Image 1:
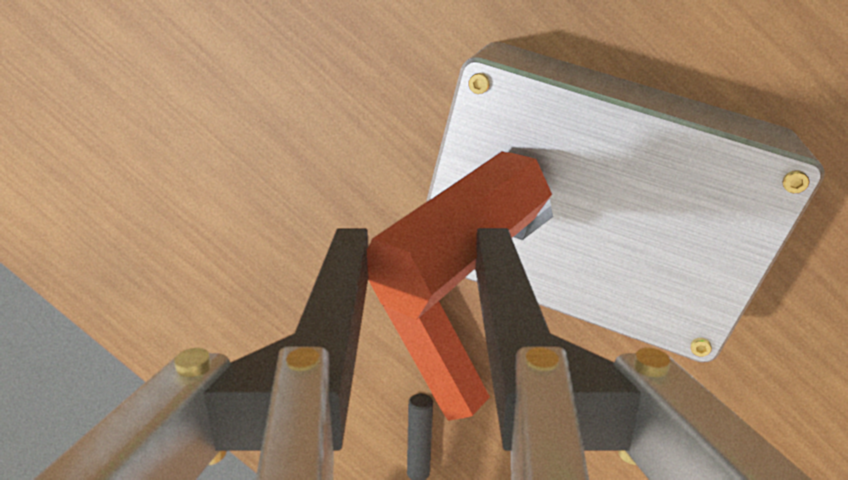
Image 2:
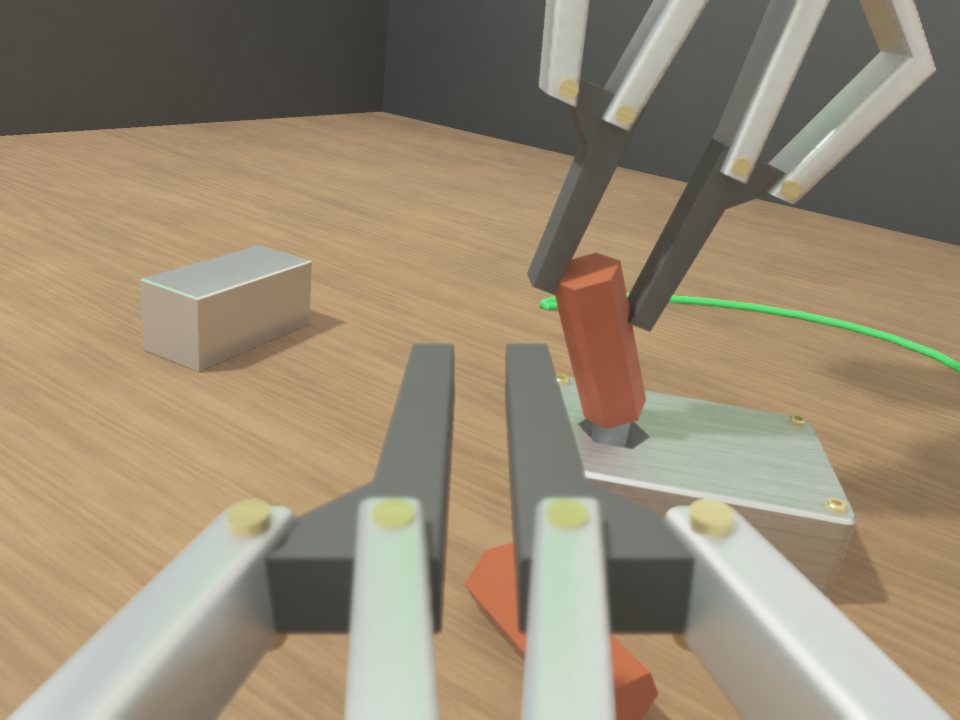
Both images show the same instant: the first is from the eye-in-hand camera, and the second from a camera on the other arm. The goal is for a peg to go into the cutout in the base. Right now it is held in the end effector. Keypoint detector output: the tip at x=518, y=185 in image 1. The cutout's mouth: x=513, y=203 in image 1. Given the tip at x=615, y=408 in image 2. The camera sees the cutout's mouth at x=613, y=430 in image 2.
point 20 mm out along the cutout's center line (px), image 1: x=500, y=235
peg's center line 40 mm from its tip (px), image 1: x=416, y=262
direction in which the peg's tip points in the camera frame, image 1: [0.62, -0.46, 0.64]
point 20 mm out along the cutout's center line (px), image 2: x=627, y=367
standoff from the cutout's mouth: 3.8 mm
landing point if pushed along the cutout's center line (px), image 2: x=612, y=419
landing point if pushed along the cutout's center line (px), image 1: x=520, y=179
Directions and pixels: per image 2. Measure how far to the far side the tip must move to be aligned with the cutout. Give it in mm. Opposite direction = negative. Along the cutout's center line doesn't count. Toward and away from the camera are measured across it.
-6.7
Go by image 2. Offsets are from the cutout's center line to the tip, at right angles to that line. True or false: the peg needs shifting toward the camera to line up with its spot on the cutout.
True
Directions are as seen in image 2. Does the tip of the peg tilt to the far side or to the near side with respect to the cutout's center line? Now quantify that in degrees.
far side, 15 degrees
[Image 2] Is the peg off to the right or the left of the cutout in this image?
The left
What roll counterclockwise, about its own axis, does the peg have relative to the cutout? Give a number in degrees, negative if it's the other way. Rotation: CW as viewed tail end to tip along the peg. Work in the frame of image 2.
14
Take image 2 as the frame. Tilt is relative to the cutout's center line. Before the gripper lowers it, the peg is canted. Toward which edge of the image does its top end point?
Left
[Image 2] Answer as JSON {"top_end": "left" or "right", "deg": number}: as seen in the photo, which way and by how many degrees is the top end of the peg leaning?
{"top_end": "left", "deg": 18}
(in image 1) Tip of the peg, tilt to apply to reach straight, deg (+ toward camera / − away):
-15°
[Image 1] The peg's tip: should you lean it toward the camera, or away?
away
